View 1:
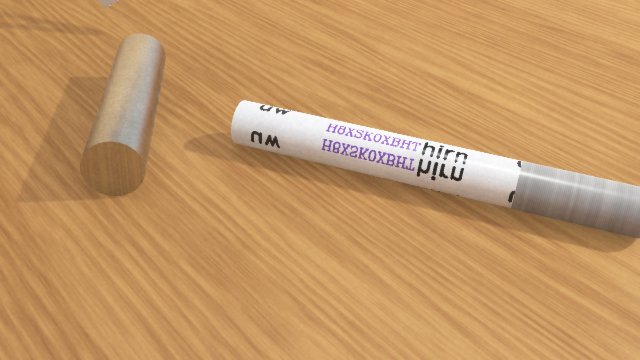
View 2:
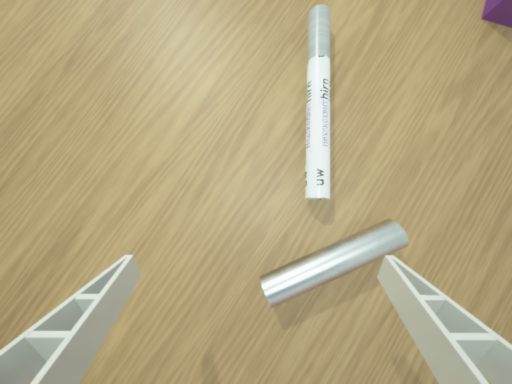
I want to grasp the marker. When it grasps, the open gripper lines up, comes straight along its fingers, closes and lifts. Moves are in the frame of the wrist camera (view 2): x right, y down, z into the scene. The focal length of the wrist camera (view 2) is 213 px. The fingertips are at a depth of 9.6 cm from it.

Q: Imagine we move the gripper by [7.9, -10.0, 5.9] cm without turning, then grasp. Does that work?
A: Yes

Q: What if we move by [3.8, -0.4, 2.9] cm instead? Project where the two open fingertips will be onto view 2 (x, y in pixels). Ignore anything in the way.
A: [229, 242] and [416, 242]

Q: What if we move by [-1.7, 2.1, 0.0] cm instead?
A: [99, 312] and [342, 313]

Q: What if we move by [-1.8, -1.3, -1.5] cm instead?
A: [66, 245] and [355, 245]

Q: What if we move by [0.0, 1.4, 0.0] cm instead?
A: [137, 296] and [380, 297]

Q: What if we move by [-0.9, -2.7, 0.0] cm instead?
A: [117, 206] and [360, 206]

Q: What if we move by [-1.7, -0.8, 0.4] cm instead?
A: [106, 247] and [340, 247]

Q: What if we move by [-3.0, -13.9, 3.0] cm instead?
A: [113, 13] and [299, 11]

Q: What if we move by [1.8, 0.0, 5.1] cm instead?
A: [205, 240] and [363, 240]
